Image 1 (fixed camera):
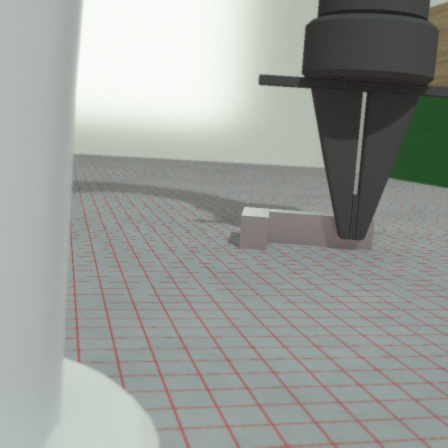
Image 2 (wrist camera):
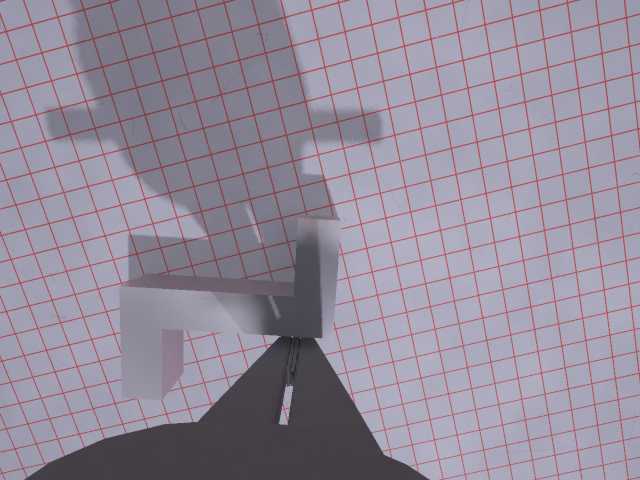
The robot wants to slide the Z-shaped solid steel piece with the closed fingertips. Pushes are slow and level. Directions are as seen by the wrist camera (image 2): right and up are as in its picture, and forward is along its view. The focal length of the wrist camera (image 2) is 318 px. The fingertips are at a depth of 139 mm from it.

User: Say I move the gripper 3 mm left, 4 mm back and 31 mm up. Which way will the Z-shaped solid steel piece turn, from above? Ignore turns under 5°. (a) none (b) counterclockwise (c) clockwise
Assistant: b

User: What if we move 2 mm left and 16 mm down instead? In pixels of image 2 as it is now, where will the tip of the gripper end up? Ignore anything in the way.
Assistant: (291, 378)

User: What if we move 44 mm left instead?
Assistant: (196, 341)

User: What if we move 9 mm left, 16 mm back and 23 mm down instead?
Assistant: (269, 413)
